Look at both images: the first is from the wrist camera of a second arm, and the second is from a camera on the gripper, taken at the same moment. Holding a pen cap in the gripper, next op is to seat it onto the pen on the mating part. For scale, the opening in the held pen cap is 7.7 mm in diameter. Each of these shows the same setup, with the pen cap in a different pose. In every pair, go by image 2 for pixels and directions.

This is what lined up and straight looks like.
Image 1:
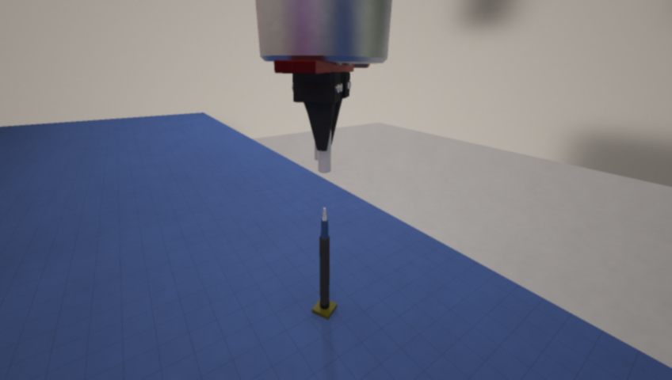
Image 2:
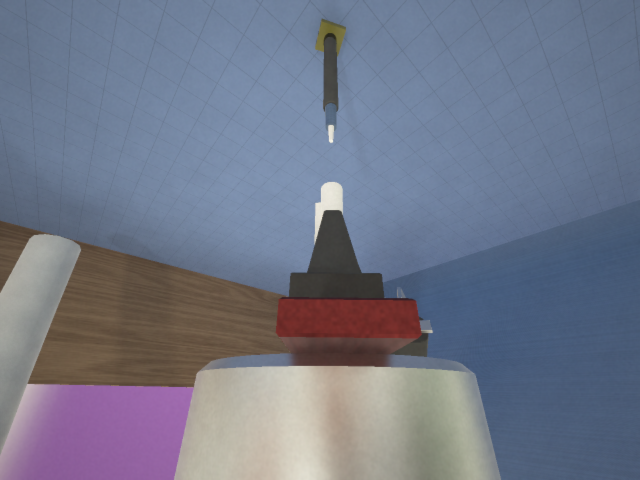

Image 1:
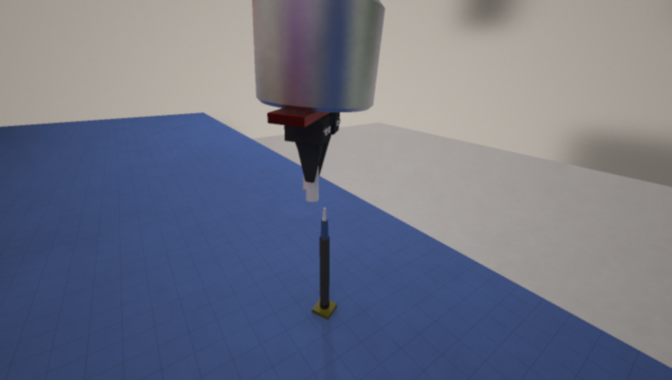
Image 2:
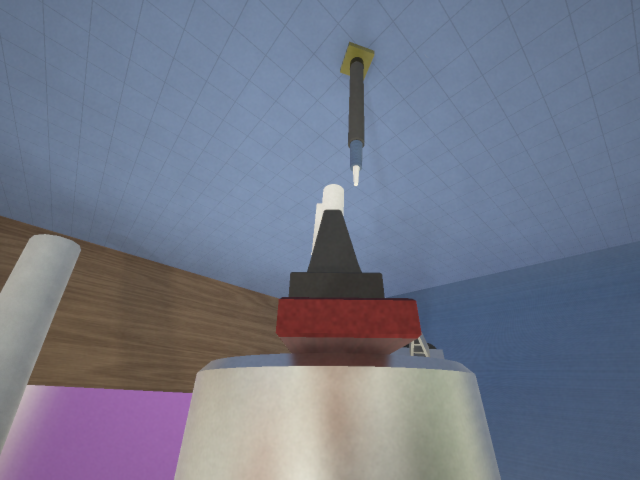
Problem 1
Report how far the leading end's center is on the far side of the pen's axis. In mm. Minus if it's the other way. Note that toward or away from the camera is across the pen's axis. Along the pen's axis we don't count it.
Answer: -1.6
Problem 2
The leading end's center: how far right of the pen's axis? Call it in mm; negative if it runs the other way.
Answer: -10.4
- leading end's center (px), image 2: [333, 191]
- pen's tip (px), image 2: [356, 184]
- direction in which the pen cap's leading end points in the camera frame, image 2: [0.07, -0.83, 0.55]

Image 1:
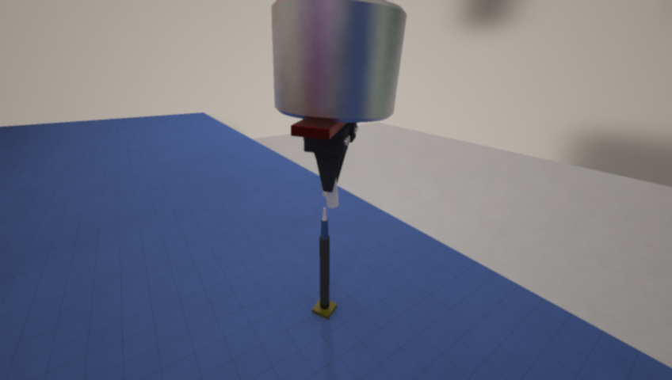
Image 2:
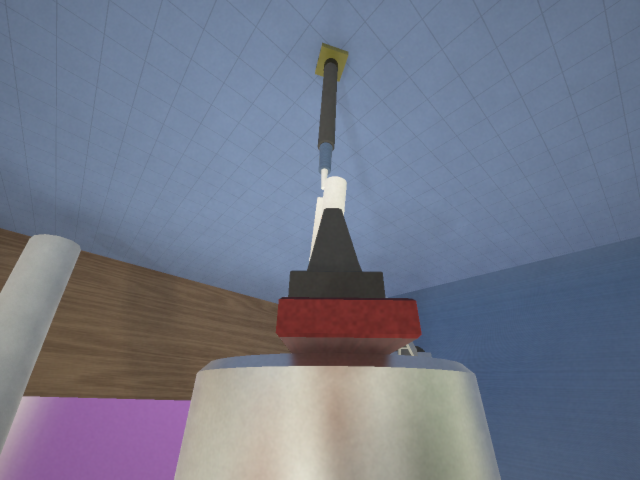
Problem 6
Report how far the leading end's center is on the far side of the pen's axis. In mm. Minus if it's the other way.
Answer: -5.7
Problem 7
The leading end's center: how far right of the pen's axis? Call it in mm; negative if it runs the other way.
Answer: 5.5
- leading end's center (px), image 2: [335, 182]
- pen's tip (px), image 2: [323, 188]
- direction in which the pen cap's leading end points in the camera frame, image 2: [0.11, -0.94, 0.33]
